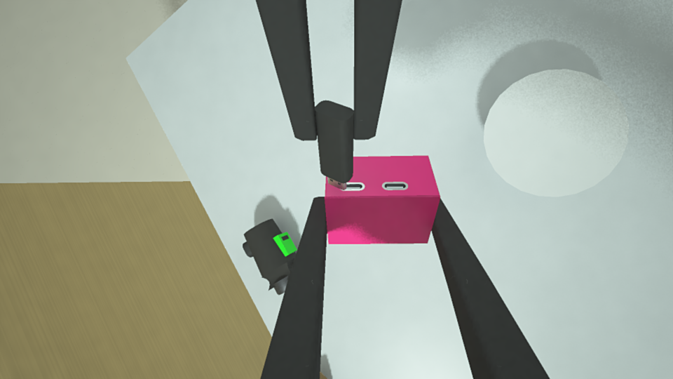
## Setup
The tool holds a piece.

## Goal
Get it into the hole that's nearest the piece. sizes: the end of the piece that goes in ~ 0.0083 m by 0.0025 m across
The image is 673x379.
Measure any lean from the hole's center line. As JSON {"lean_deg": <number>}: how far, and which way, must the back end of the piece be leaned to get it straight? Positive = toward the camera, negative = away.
{"lean_deg": -6}
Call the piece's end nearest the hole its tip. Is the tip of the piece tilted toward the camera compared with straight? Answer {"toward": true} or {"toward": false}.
{"toward": false}
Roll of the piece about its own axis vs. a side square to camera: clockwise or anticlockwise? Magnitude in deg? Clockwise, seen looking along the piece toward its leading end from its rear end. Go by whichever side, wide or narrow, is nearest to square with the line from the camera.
Clockwise, 33°
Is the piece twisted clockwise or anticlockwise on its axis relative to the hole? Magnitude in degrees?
Clockwise, 31°
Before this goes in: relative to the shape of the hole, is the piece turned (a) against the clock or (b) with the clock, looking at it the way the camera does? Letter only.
b
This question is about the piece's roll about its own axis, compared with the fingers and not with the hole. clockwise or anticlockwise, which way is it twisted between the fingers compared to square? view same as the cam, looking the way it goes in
clockwise
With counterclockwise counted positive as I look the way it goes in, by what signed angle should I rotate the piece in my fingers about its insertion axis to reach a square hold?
31°
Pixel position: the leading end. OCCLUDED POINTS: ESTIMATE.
[337, 185]
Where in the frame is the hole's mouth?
[351, 186]
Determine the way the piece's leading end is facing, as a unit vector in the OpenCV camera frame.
[0.03, 0.64, 0.77]
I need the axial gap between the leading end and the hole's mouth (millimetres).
1.3 mm
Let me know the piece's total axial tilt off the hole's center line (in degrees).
6°
